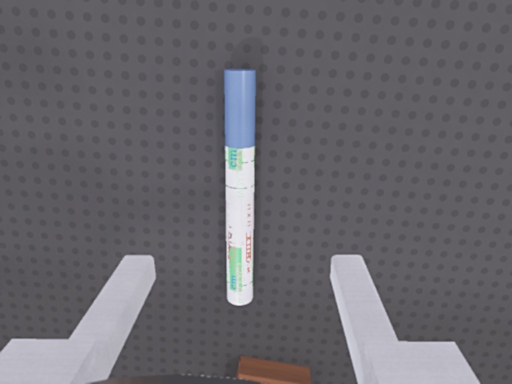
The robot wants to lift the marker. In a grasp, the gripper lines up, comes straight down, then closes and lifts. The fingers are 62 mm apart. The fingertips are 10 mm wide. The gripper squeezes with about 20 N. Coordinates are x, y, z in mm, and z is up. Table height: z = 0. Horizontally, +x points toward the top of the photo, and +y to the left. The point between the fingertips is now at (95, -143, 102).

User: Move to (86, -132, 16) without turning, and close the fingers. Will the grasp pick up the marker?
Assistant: No.

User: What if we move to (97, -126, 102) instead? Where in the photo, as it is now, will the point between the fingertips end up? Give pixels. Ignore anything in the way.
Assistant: (194, 260)

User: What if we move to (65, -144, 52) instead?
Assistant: (253, 266)

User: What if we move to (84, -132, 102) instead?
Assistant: (213, 292)

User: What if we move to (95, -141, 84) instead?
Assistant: (240, 242)
